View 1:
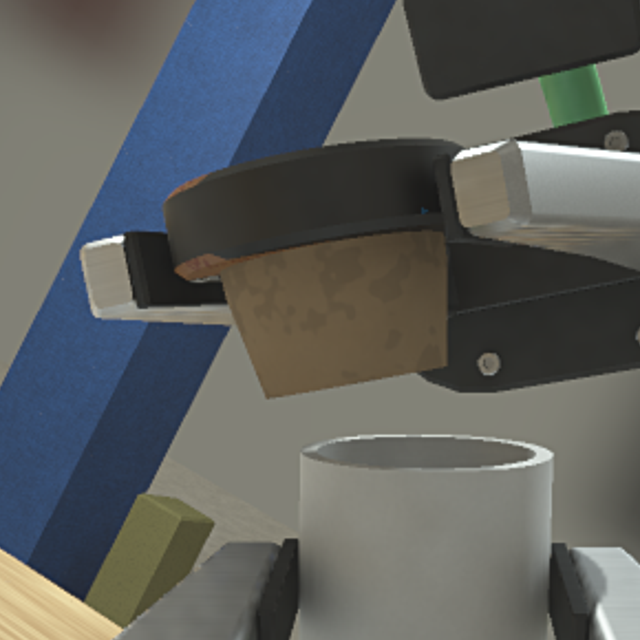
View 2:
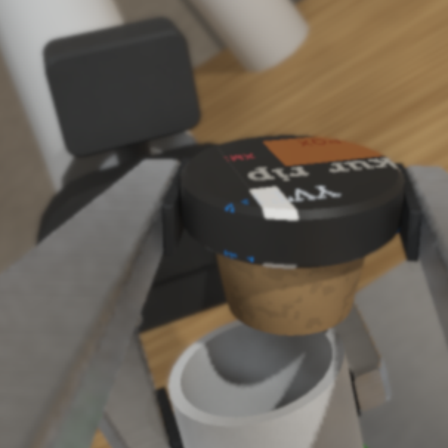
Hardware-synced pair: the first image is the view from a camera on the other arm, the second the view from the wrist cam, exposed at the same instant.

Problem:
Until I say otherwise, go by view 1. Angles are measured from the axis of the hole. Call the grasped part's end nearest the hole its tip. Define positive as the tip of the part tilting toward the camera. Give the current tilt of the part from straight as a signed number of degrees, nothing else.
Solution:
4

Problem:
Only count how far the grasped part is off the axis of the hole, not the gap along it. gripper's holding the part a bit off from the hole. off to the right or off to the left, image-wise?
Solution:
to the left

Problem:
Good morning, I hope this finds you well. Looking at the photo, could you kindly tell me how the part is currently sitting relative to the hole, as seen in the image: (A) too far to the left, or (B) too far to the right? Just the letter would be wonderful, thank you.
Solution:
A

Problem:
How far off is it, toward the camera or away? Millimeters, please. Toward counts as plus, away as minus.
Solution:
+1.5 mm

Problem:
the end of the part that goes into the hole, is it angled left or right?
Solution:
right

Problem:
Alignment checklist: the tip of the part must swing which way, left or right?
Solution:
left
